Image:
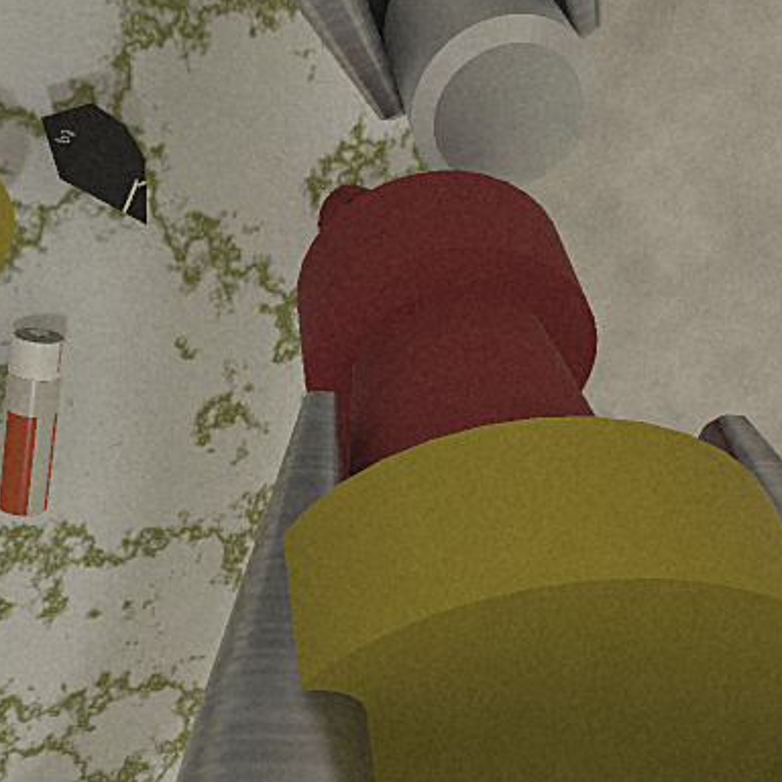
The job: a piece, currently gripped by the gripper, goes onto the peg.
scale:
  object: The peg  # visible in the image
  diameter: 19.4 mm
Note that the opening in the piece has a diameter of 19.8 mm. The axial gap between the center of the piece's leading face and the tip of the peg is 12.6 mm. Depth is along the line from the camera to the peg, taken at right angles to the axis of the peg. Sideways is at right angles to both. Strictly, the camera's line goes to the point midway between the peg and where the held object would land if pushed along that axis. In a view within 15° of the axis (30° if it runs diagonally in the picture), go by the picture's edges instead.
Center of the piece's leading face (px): (429, 287)
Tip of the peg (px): (508, 116)
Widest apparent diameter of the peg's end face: 158 px
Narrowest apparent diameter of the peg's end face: 131 px
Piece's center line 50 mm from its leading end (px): (544, 736)
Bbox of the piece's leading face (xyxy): [296, 168, 562, 386]
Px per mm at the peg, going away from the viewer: 8.7
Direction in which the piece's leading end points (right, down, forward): [-0.05, -0.71, 0.70]
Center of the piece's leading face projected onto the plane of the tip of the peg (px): (411, 223)
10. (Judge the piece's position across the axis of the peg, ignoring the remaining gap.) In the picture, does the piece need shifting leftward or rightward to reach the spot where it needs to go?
It needs shifting rightward.
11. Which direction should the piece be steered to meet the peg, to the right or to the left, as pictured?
It should be steered to the right.
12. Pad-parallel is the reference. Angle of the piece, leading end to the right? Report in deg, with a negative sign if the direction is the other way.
-1.6
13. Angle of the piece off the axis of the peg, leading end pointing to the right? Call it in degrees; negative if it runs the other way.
0.9
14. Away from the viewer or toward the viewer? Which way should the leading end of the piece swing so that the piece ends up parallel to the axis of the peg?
Away
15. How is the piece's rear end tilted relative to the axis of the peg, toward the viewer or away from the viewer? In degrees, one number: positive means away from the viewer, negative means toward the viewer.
2.0
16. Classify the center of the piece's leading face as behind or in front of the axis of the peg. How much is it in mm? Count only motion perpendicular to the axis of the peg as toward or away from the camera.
Behind, 7.4 mm
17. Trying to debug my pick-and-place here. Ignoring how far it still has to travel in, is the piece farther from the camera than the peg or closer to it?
Farther
